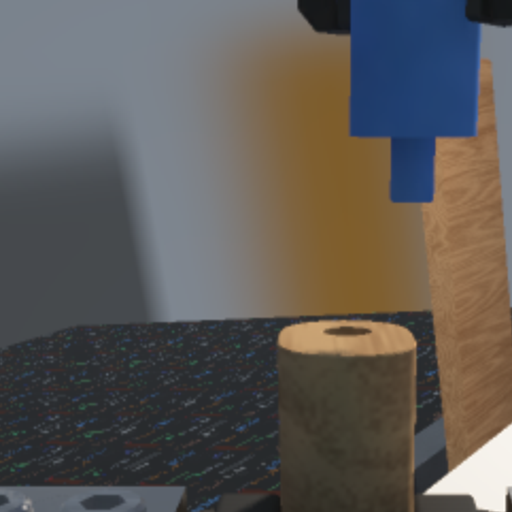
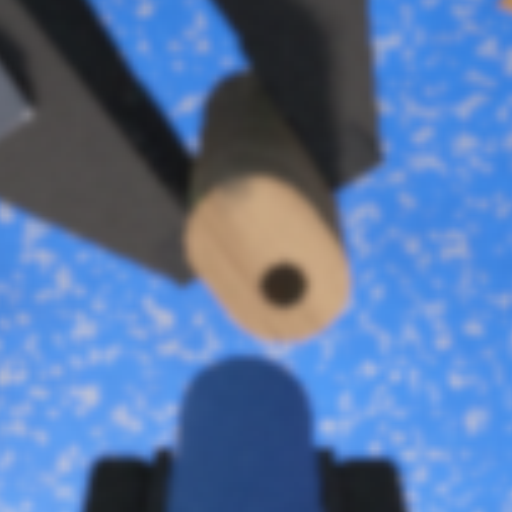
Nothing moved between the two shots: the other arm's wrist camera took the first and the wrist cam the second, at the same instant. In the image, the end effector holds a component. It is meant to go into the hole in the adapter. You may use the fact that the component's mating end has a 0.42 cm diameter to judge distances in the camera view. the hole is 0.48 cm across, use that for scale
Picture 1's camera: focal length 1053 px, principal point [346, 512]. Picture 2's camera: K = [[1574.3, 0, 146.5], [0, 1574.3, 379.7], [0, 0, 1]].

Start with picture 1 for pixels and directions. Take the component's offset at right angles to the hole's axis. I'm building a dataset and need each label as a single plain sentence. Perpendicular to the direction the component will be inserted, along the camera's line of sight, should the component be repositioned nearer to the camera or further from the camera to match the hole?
It should be repositioned nearer to the camera.
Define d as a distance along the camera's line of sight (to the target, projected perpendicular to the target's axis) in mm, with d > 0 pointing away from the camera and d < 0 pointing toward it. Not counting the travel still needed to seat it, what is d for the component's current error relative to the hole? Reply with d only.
3.1
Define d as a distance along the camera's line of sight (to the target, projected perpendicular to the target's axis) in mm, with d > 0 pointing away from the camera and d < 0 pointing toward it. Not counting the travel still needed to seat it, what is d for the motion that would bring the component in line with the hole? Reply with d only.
-3.1
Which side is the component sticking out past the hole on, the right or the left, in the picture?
right
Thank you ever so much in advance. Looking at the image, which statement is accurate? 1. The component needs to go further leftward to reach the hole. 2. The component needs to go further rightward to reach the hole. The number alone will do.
1
